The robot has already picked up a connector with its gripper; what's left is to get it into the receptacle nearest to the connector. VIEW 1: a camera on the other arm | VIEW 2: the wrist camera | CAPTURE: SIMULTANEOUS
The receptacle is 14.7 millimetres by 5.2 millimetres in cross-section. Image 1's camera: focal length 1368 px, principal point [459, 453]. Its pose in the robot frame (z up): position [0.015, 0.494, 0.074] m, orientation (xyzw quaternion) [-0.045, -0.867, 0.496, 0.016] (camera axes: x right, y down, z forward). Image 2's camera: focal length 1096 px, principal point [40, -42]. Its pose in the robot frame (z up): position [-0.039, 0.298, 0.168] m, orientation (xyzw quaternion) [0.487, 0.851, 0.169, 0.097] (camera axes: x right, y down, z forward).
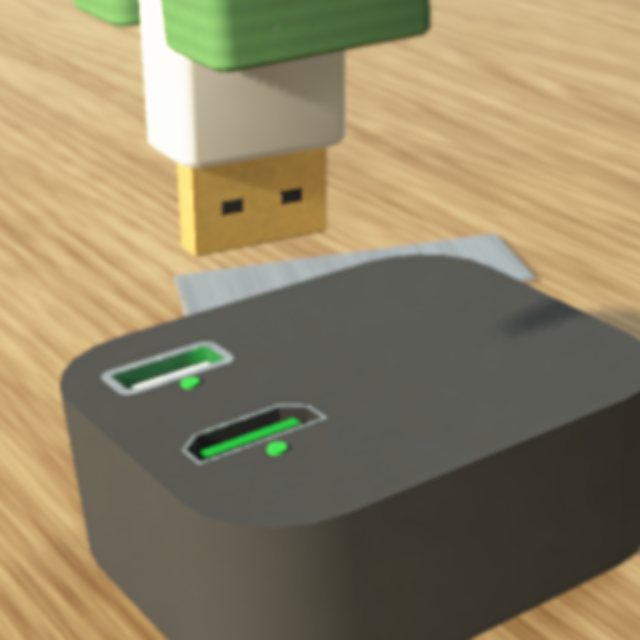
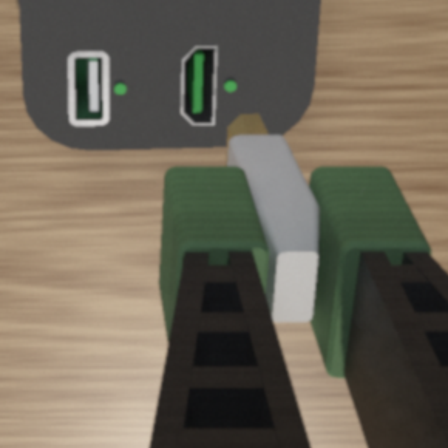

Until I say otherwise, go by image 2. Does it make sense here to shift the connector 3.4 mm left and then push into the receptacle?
No. Swing the connector's rear end 2.6° left and 2.9° away from the camera, pivoting on its tip. Then make that move, and push it straight in.
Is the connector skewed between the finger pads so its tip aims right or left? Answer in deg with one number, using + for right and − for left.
-1.7
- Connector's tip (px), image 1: [251, 237]
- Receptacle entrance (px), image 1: [250, 430]
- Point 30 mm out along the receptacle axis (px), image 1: [220, 153]
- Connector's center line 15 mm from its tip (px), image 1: [247, 79]
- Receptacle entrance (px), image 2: [198, 86]
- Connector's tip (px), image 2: [240, 154]
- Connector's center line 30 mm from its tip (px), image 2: [288, 272]
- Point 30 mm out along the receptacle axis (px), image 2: [226, 187]
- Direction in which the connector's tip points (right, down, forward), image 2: [-0.03, -0.33, 0.95]
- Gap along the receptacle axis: 22.5 mm
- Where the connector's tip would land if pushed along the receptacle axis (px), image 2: [218, 82]
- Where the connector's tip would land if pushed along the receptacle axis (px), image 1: [272, 440]
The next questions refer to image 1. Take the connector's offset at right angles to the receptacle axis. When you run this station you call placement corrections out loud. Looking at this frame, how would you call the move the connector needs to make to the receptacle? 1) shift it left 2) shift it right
1
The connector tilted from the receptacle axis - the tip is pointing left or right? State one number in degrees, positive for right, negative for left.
-3.9
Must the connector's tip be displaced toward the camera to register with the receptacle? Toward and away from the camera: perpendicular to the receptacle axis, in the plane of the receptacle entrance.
No
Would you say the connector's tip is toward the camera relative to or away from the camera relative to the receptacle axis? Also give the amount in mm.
Toward, 2.7 mm
